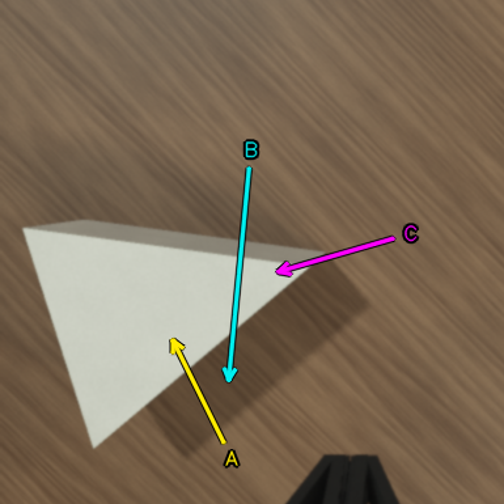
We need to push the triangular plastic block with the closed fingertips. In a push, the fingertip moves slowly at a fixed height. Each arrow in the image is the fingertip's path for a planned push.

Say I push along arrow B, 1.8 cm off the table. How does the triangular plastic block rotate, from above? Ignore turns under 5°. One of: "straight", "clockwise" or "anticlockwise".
clockwise
